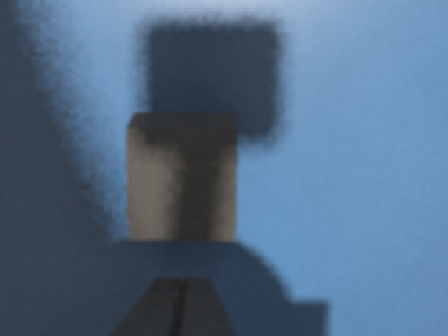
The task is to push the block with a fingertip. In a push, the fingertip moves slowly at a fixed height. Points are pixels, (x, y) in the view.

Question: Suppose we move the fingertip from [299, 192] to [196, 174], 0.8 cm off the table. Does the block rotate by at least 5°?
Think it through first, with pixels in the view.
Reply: In the view, it goes mostly left.
The center of mass is at [183, 174].
The push's line passes through the center of mass.
Pushing left, through the center of mass, slides it with almost no turn.
Answer: No
